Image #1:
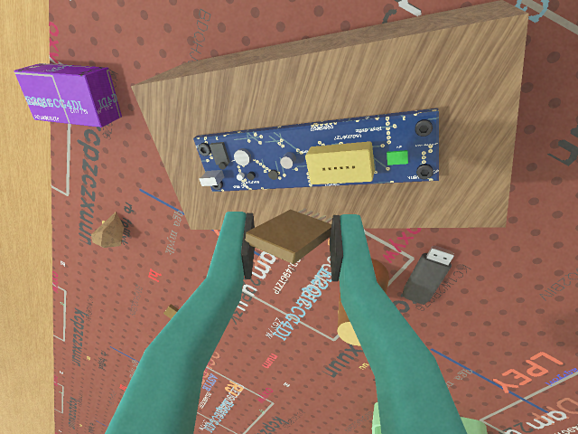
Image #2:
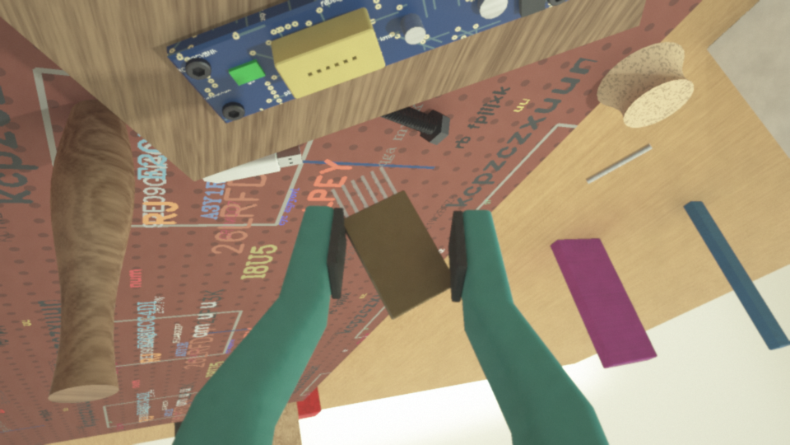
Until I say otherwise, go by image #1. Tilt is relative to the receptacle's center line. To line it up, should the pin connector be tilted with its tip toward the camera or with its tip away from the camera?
Tilt it 9.5° with its tip toward the camera.

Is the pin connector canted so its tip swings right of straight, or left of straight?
Right

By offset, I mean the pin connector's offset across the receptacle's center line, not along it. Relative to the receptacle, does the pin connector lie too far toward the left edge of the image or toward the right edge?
It lies too far toward the right edge.

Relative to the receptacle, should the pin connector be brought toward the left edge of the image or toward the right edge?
It should be brought toward the left edge.

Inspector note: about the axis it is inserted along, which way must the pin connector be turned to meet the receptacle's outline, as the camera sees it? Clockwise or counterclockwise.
counterclockwise

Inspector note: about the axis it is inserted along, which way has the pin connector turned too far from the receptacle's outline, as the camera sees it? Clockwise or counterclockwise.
clockwise
